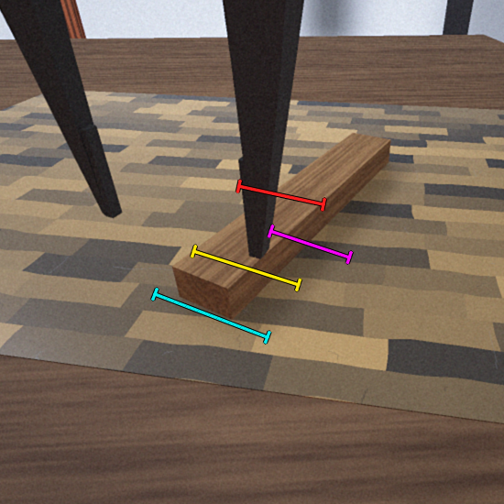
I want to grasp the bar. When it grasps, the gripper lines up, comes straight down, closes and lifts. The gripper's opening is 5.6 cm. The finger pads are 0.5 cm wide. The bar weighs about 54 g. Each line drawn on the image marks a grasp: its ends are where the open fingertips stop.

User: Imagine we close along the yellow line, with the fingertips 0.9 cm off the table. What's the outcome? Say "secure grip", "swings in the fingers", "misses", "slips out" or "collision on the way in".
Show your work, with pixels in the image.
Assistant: Open fingertips: (193, 251) and (298, 284)
Way in: clear.
The fingers overlap it by 0.8 cm from their tips.
Width at the pads: 2.8 cm
Once gripped, the pads press on it head-on.
Weight: about 54 g
Center of mass: (309, 200), 6.8 cm horizontally from the middle of where it's gripped
The pads can hold that.
Answer: secure grip
